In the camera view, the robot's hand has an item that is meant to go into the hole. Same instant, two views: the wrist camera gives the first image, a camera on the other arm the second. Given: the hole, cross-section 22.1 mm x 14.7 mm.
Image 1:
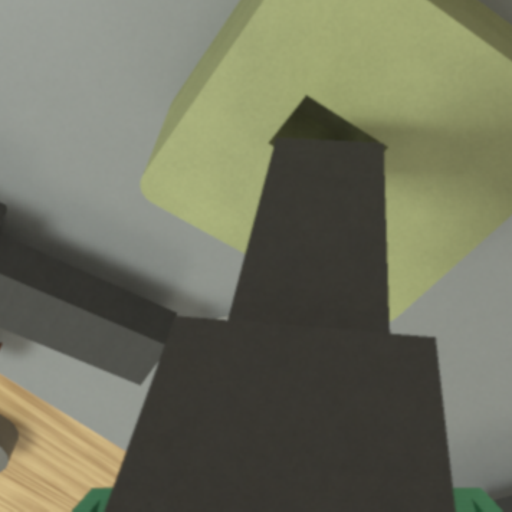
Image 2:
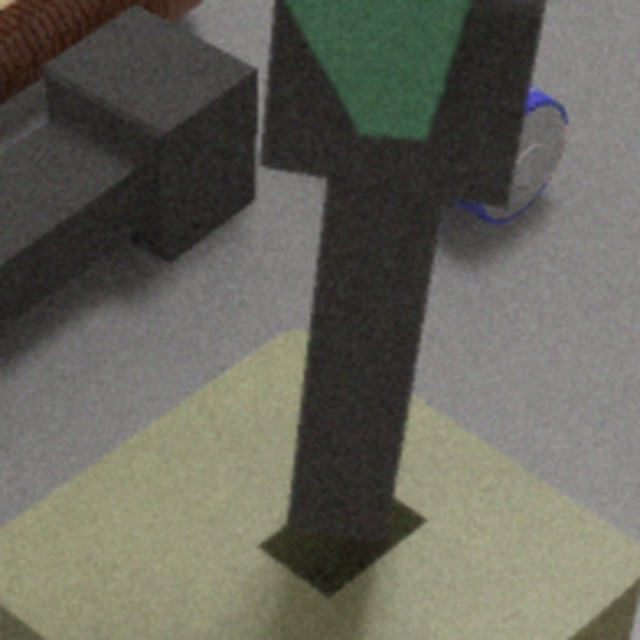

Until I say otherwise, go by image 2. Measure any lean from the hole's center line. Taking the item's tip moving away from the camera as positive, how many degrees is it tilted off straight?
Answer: -3°

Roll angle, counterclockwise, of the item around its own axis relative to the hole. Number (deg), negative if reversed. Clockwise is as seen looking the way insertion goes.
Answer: 35

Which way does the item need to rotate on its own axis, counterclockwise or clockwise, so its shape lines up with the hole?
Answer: clockwise
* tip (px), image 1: (328, 171)
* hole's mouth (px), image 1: (328, 145)
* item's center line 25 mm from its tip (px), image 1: (320, 242)
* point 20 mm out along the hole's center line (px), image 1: (328, 198)
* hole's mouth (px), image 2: (343, 533)
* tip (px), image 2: (345, 484)
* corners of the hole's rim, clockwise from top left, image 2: (256, 546), (357, 470), (428, 520), (328, 598)
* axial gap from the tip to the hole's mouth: 10.4 mm
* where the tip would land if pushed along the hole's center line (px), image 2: (343, 533)
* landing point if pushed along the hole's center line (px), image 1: (327, 145)
